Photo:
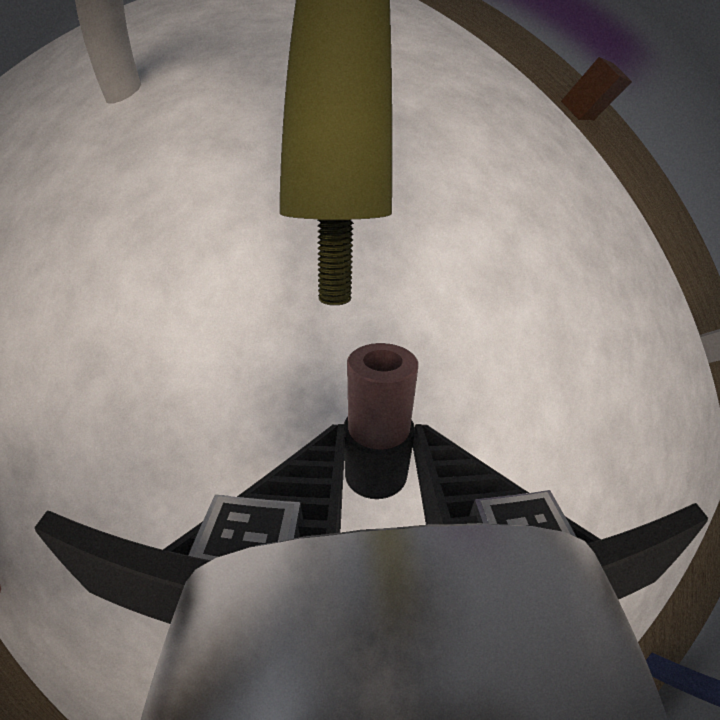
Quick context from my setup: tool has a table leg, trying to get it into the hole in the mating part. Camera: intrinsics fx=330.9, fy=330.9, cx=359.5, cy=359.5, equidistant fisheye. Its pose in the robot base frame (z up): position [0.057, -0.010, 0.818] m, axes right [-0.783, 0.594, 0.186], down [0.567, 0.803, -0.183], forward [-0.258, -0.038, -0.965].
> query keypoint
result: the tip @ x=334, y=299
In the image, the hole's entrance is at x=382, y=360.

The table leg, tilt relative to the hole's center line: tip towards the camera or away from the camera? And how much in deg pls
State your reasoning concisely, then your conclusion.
Tip at x=334, y=299
50 mm back along its center line: x=339, y=79
If it were straight, that would be at x=331, y=80
The difference has a component of 0.7 px towards the camera
At about 1.23 px/mm, that's 0.7 / 1.23 = 0.6 mm
Its rear end leans asin(0.6 / 50) = 1° that way, so its tip points away from the camera
=> away, 1 degree
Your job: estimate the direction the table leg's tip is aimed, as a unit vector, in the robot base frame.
[0.36, 0.63, -0.69]
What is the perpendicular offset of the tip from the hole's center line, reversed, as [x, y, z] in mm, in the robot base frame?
[-5.5, 9.8, 6.7]
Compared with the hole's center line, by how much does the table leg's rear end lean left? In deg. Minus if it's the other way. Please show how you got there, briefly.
Tip at x=334, y=299
50 mm back along its center line: x=339, y=79
If it were straight, that would be at x=331, y=80
The difference has a component of 7.4 px right
At about 4.98 px/mm, that's 7.4 / 4.98 = 1.5 mm
Its rear end leans asin(1.5 / 50) = 2° that way, so its tip points left
=> -2
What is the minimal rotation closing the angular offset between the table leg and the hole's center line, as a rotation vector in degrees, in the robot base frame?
[1, 0, 1]
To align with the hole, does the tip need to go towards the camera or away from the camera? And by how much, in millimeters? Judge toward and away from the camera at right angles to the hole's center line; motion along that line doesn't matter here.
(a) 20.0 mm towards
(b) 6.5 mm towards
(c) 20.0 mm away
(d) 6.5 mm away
b
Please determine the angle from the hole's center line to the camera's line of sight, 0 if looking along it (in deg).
57 degrees
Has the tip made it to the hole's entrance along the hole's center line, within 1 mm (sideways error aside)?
no
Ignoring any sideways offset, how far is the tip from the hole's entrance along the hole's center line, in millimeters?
12.8 mm
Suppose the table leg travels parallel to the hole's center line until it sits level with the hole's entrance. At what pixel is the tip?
x=336, y=346
